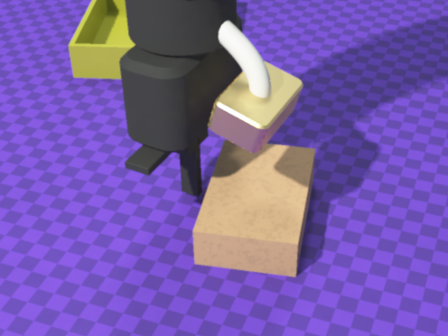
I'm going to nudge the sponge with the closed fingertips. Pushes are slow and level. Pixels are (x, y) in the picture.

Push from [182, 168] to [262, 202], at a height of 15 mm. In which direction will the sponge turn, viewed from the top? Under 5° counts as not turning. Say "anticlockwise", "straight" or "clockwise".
clockwise
